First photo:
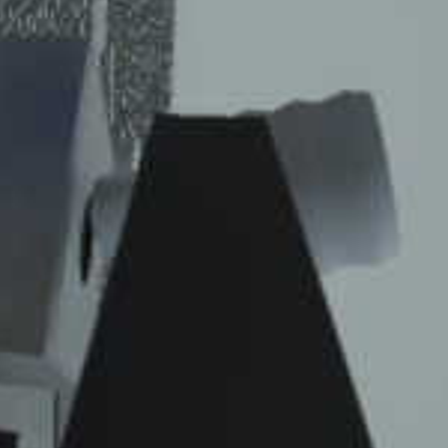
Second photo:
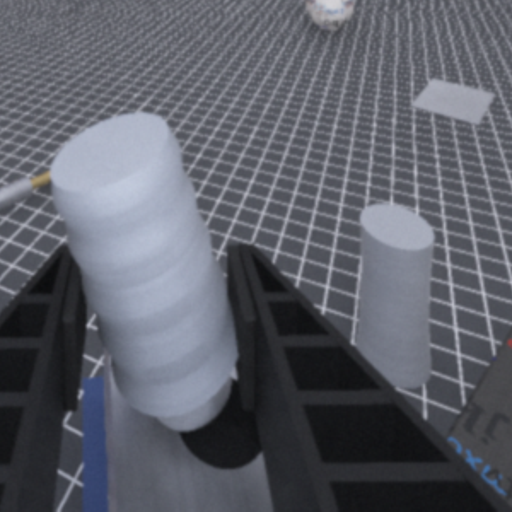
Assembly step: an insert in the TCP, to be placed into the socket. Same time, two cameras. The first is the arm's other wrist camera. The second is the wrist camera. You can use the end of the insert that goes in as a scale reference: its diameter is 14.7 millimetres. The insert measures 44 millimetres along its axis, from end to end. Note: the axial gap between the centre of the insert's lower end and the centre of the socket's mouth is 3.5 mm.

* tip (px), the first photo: [107, 220]
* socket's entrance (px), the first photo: [87, 240]
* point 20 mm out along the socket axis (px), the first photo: [207, 249]
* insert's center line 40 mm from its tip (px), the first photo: [357, 177]
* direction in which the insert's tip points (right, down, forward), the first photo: [-0.96, 0.20, 0.22]
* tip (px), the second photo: [192, 389]
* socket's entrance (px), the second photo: [221, 418]
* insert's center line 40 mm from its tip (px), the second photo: [117, 171]
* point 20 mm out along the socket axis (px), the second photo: [220, 309]
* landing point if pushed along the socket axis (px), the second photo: [192, 407]
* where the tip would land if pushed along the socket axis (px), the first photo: [86, 218]
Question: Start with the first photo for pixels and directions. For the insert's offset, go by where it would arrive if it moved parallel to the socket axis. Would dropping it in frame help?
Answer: Yes
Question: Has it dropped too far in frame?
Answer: No
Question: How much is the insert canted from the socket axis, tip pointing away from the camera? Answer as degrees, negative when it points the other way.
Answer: 14
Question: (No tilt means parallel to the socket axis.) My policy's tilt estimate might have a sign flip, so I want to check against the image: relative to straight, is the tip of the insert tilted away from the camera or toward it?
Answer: The tip is tilted away from the camera.
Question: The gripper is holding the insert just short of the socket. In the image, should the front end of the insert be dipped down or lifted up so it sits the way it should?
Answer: up
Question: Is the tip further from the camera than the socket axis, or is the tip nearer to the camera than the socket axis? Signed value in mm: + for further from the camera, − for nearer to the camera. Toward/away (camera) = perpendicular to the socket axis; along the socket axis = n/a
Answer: -3.5
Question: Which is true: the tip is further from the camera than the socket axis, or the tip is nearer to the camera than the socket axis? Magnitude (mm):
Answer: nearer, 3.5 mm
